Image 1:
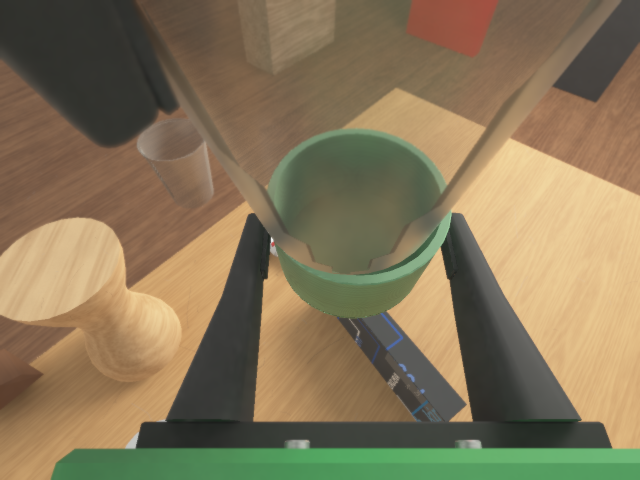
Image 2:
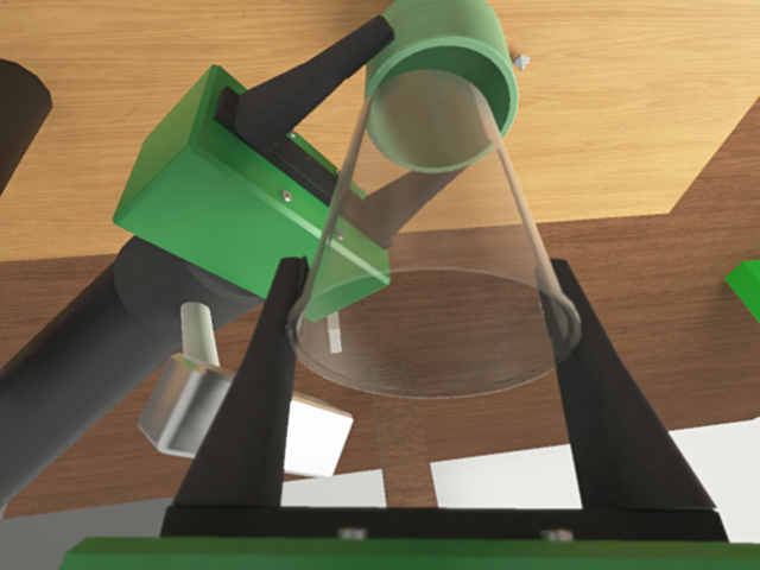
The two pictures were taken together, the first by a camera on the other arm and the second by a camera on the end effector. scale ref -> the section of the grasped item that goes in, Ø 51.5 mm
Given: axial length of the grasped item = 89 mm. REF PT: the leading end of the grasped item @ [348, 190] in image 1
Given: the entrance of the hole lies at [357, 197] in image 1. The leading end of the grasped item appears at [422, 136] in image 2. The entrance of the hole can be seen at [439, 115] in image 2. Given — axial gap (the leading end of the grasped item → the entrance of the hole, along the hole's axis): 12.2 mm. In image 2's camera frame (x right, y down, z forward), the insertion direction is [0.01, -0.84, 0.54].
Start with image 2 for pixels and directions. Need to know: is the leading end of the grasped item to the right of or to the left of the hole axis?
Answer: left
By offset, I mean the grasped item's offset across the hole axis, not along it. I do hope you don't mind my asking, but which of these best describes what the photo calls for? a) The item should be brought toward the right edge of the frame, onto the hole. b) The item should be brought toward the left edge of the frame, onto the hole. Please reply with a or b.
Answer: a
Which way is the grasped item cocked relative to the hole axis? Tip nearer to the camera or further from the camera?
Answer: further
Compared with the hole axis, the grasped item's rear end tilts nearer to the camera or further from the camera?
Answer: nearer
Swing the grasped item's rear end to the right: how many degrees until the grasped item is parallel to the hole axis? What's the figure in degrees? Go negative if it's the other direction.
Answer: 1
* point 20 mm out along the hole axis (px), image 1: [363, 156]
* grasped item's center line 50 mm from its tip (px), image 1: [353, 12]
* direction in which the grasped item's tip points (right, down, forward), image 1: [0.05, 0.44, 0.90]
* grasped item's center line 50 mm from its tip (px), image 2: [425, 237]
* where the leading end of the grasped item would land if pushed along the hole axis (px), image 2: [421, 116]
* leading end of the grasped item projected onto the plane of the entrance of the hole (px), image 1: [346, 212]
